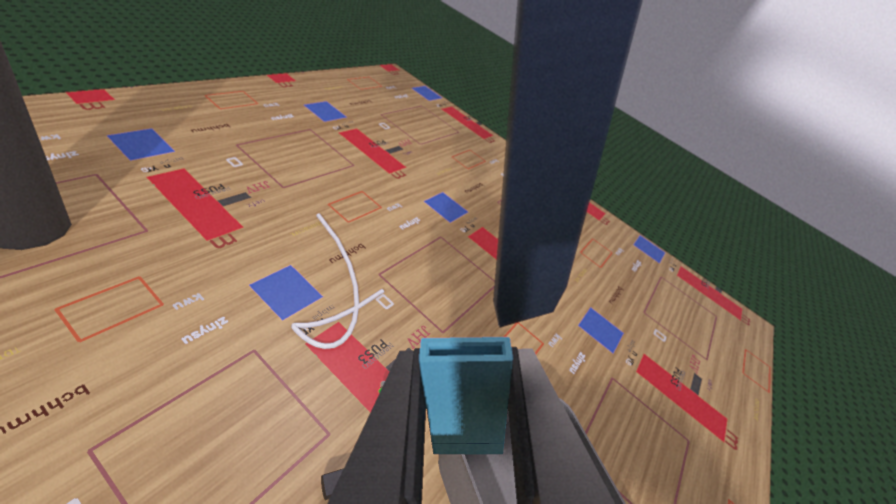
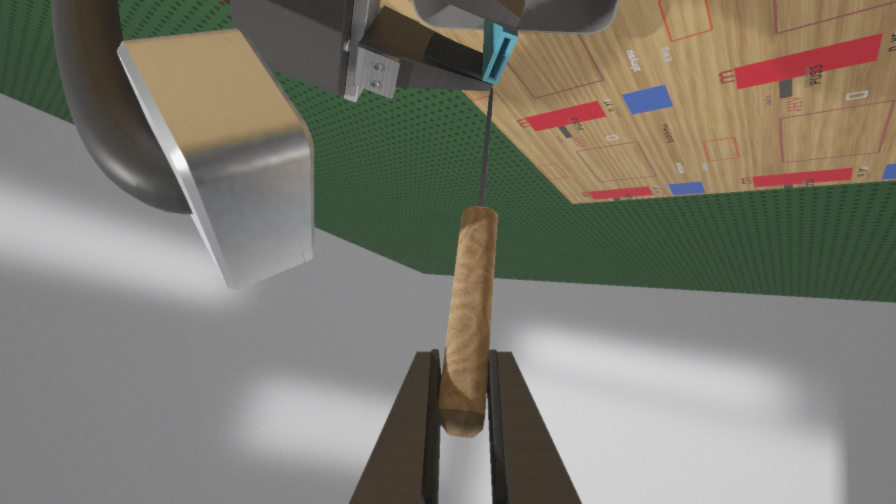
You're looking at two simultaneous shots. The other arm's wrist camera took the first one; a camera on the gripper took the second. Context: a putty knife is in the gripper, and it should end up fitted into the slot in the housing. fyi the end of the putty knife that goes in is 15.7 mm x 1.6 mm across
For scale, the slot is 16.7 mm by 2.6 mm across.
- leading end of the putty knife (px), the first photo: (526, 318)
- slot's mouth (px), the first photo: (465, 349)
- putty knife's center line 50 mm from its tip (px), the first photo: (568, 80)
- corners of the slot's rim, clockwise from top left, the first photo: (428, 344), (502, 343), (503, 353), (428, 354)
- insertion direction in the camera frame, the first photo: [0.04, 0.77, 0.64]
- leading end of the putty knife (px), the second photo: (491, 101)
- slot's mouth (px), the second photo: (499, 59)
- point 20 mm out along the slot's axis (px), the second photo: (500, 90)
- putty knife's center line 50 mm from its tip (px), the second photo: (482, 194)
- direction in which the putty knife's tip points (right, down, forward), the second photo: [0.12, -0.82, 0.56]
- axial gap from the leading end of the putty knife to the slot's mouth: 8 mm
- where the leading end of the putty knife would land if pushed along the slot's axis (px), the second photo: (491, 90)
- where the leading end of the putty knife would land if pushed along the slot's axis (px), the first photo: (523, 341)
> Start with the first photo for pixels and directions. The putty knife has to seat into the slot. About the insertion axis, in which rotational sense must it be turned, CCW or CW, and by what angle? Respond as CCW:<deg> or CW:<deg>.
CW:19
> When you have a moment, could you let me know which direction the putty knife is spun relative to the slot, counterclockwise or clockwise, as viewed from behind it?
Counterclockwise
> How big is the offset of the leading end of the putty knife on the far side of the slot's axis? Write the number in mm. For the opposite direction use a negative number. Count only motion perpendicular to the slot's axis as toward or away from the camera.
3
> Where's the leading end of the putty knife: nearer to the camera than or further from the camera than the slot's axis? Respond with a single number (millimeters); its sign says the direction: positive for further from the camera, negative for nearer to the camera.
3
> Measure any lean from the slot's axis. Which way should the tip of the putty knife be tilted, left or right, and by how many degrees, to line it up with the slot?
Right, 2 degrees
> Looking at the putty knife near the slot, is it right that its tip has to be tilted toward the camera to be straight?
Yes
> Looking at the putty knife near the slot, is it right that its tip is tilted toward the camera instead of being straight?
No
